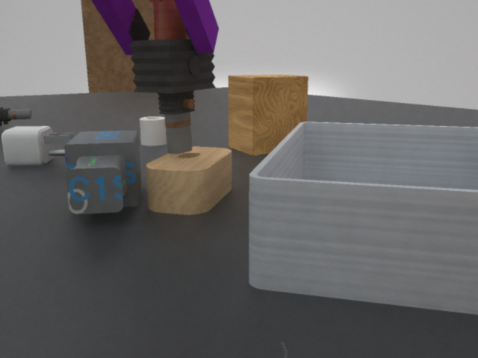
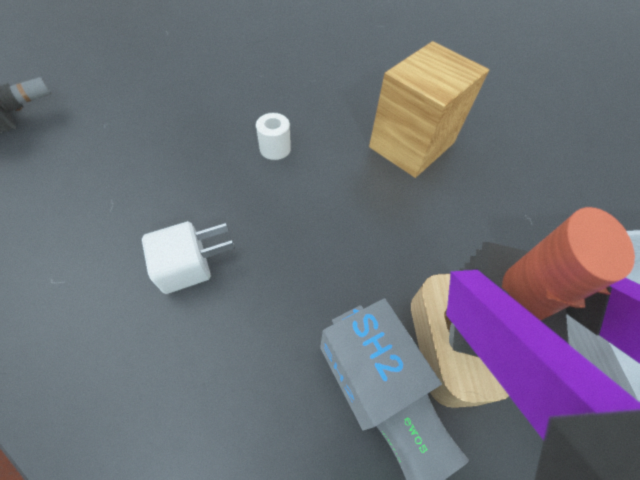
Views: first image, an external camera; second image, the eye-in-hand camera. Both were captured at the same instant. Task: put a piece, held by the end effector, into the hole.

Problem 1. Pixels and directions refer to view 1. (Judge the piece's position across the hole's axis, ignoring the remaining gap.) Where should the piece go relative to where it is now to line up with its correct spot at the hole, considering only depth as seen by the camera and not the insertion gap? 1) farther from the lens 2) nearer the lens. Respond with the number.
1
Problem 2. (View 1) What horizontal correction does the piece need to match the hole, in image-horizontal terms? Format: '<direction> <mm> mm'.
right 5.2 mm
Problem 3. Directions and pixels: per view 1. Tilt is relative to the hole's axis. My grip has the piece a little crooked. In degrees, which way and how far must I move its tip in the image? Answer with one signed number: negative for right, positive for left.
2°
